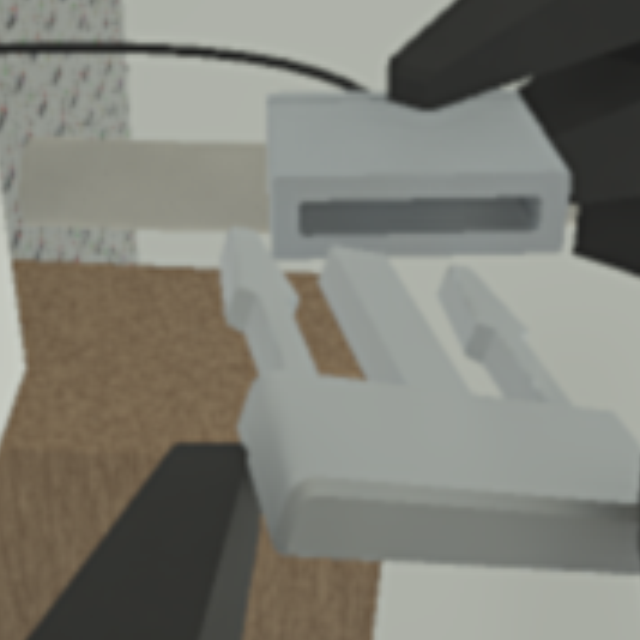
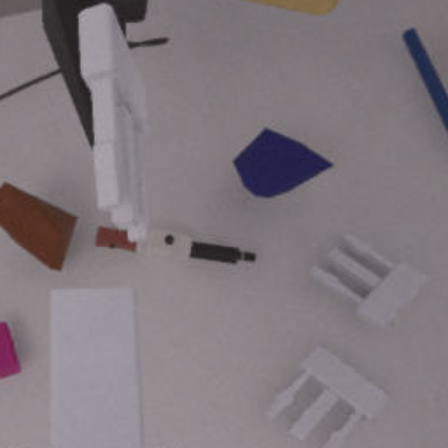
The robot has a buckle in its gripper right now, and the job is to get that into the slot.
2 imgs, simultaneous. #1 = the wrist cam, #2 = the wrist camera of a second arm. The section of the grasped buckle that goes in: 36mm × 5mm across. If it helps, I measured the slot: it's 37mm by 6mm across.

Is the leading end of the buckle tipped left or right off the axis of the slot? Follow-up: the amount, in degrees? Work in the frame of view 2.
right, 1.0°

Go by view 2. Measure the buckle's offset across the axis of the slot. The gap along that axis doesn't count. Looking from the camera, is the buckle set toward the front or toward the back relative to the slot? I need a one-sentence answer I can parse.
It is set toward the back.

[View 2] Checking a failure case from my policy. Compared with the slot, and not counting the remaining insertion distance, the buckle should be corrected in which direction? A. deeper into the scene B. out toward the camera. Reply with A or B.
B

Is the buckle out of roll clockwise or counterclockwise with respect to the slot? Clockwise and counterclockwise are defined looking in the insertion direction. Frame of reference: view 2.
clockwise

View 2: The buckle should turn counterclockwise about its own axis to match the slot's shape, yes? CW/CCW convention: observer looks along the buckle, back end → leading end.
yes

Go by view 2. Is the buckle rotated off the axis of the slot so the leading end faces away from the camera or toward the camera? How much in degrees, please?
away, 11.3°

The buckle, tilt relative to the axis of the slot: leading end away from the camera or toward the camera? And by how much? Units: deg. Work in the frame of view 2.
away, 11.3°

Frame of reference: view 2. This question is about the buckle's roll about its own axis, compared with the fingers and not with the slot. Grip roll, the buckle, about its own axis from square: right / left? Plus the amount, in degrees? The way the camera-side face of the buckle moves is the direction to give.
left, 21.7°
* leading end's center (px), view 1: (350, 265)
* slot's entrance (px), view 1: (420, 216)
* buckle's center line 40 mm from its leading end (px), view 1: (476, 490)
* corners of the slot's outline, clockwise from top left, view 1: (297, 201), (542, 195), (539, 231), (297, 236)
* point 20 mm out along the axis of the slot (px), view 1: (442, 283)
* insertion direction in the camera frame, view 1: [-0.07, -0.39, 0.92]
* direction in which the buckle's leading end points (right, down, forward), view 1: [-0.26, -0.41, 0.87]
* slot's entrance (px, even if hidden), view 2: (91, 330)
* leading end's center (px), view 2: (125, 224)
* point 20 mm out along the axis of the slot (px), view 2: (89, 241)
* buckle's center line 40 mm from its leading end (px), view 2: (116, 74)
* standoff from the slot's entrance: 31 mm
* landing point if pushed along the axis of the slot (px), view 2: (132, 347)
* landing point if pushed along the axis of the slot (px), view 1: (332, 161)

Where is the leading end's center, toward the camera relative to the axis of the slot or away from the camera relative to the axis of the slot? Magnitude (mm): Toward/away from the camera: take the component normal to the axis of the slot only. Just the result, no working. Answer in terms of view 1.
toward, 12 mm

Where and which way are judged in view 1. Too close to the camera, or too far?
Too close.
